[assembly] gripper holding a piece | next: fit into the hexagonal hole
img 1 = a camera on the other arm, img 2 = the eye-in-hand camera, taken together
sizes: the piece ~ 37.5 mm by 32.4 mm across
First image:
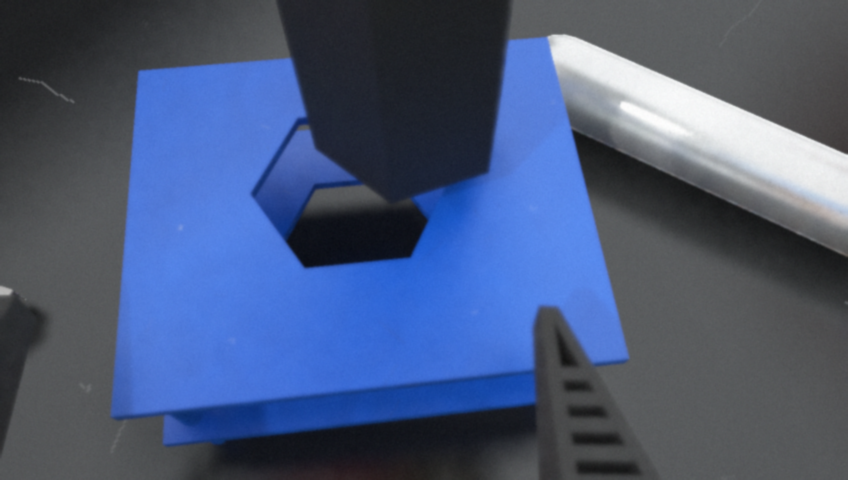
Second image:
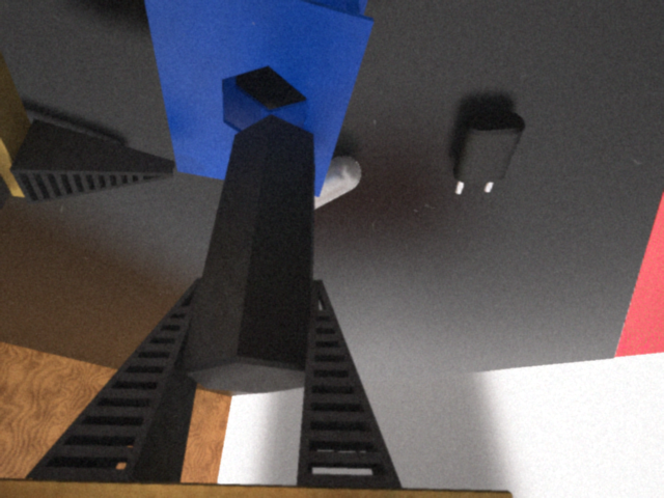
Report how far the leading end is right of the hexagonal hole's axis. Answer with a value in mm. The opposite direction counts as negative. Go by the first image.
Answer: 12.3

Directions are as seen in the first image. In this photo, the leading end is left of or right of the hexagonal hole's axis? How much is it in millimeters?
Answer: right, 12.3 mm

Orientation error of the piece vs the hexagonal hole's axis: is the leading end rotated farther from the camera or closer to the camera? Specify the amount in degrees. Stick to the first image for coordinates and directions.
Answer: closer, 2°

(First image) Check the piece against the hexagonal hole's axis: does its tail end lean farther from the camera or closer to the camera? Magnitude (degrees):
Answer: farther, 2°

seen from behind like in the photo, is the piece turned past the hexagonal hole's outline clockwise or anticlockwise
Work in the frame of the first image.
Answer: anticlockwise

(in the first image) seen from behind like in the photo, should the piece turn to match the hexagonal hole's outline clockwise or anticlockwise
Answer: clockwise

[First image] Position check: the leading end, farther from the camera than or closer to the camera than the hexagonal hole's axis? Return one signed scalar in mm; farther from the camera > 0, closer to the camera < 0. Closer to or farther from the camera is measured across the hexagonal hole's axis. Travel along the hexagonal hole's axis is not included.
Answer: 7.7

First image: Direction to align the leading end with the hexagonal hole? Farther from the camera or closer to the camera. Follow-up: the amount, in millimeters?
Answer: closer, 7.7 mm
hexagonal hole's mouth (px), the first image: (351, 184)
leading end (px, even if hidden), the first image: (410, 124)
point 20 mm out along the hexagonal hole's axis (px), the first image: (341, 123)
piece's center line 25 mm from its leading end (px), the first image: (405, 26)
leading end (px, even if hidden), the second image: (277, 150)
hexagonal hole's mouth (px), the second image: (264, 111)
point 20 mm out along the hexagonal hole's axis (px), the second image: (257, 143)
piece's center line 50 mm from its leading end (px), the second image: (266, 244)
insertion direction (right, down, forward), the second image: [0.03, -0.83, 0.55]
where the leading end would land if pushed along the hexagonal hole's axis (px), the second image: (279, 139)
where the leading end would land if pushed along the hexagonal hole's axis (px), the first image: (410, 146)

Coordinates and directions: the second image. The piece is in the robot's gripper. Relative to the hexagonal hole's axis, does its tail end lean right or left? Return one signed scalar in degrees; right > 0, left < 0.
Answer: 2

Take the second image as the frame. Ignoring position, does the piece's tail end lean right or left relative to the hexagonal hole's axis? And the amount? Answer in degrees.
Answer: right, 2°

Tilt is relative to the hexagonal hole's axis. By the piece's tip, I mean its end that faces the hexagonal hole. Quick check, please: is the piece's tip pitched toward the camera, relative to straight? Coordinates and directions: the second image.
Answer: No

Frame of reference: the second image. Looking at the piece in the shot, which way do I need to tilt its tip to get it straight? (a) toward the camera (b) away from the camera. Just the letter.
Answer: a
